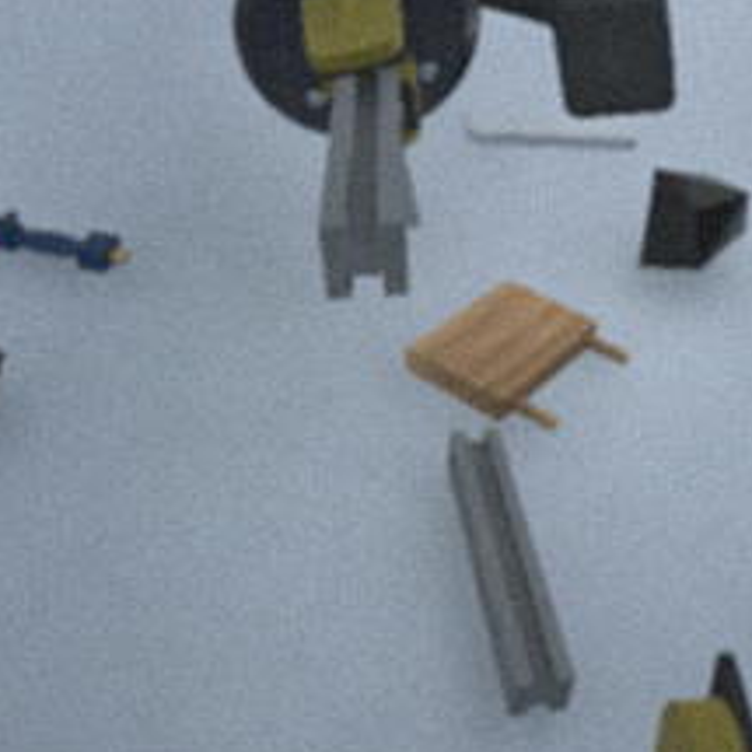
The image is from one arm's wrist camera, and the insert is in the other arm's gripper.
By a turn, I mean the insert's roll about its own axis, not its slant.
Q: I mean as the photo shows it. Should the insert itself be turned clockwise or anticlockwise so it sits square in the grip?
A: anticlockwise
